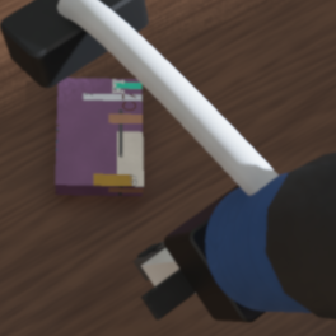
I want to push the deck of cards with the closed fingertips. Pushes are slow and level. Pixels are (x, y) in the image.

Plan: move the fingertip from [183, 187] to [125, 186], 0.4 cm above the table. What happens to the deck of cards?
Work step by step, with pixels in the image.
In the image, it goes mostly left.
The center of mass is at [99, 135].
The push's line passes below the center of mass.
Pushing left, below the center of mass, turns it clockwise.
Answer: It slides, and turns clockwise by about 20° (seen from above).
